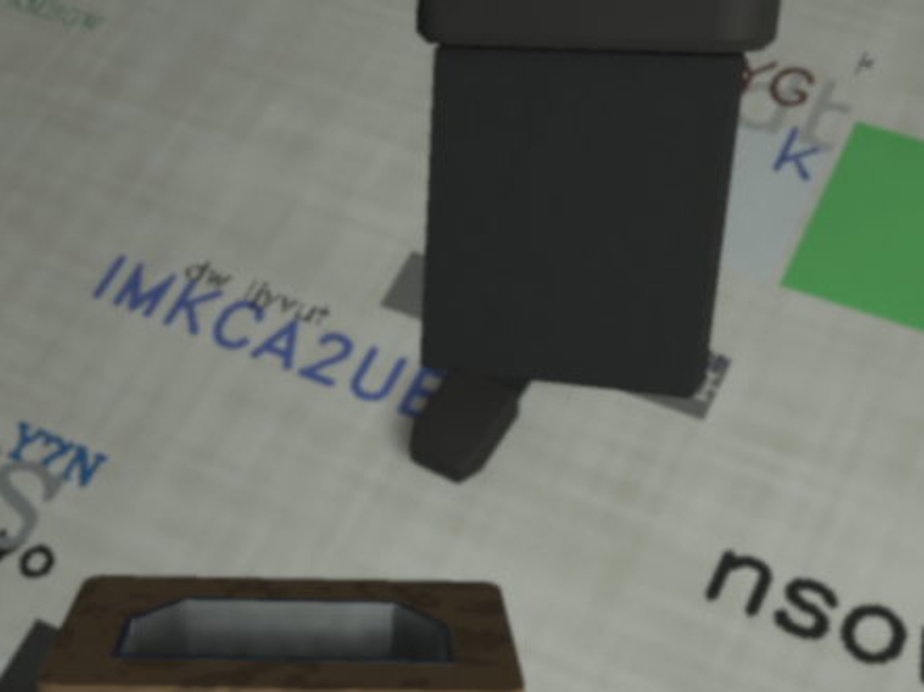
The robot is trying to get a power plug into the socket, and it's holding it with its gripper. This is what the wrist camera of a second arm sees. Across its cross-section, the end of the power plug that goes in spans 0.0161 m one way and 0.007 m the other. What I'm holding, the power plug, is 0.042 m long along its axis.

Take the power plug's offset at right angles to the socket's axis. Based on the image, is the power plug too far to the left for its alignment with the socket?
No
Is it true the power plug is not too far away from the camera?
No
